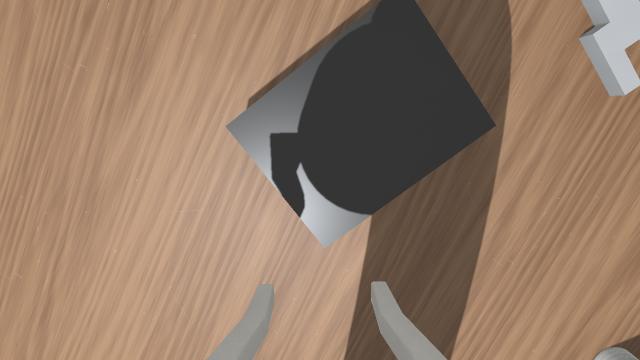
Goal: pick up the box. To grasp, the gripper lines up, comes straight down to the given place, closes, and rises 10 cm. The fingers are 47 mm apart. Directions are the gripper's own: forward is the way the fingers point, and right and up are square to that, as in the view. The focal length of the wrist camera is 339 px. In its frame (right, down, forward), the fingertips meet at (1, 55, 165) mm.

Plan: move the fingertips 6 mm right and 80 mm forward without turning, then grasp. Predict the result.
It slips out as the fingers close.
